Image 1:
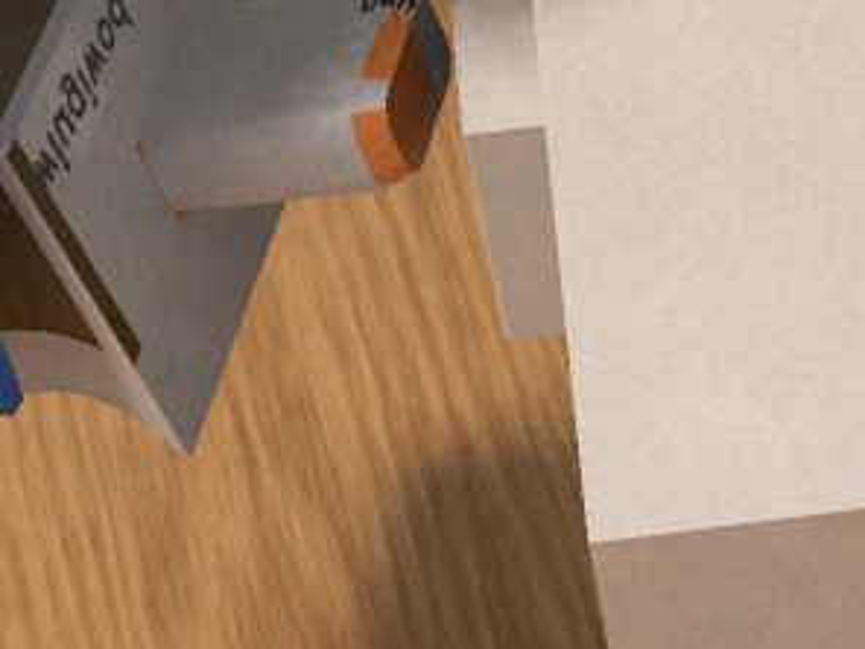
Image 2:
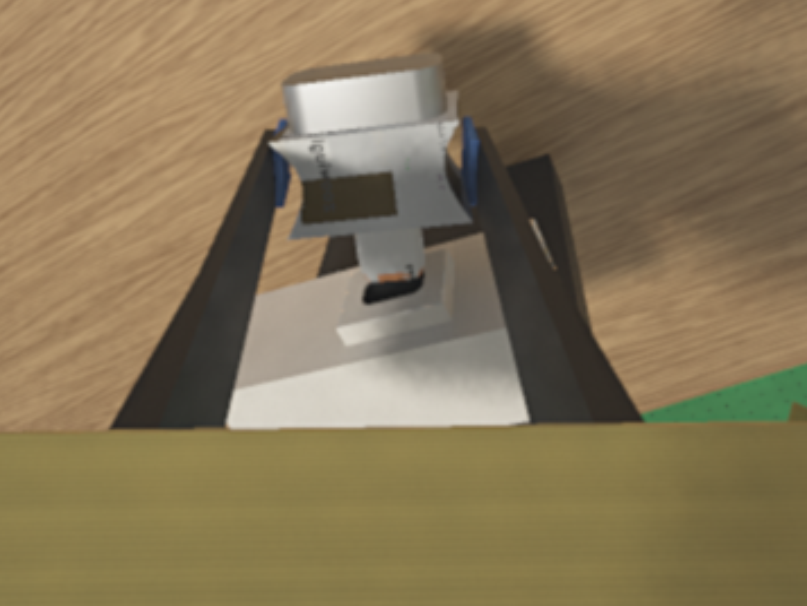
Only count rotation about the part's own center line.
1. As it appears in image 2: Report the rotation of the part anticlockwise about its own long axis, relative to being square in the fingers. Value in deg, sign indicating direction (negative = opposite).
-6

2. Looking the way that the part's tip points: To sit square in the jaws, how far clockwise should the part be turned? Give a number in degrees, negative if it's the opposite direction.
-6

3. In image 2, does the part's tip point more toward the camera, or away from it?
Away

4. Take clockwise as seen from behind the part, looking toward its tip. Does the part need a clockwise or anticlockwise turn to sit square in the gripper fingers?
Anticlockwise

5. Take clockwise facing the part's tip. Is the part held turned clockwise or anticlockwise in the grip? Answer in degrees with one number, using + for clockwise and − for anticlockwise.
-6
